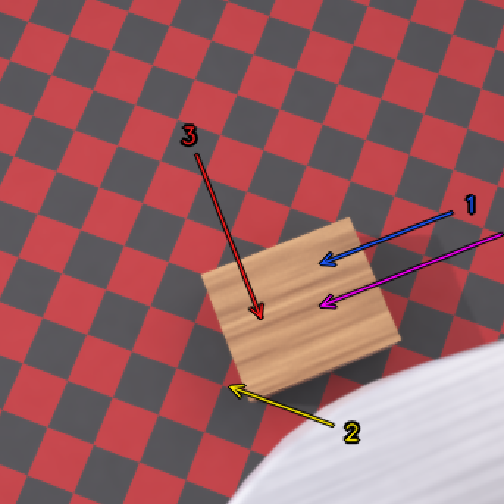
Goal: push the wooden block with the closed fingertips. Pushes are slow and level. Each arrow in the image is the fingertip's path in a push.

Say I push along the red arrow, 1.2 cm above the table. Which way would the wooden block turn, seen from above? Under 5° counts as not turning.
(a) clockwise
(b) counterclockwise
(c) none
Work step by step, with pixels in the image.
The push goes from (196, 154) to (260, 317).
In the image, it goes mostly down.
The center of mass is at (300, 312).
The push's line passes left of the center of mass.
Pushing down, left of the center of mass, turns it counterclockwise.
Answer: b
